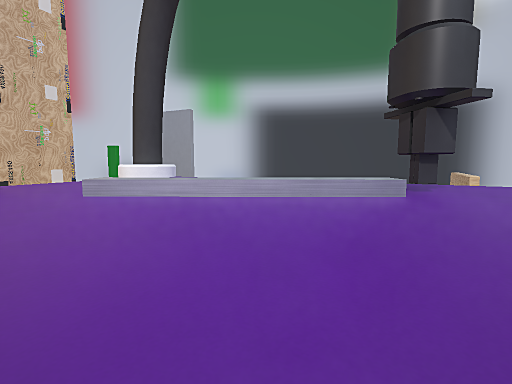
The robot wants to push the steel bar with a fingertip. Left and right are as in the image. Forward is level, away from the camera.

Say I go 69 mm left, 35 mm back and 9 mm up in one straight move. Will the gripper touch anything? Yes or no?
Yes
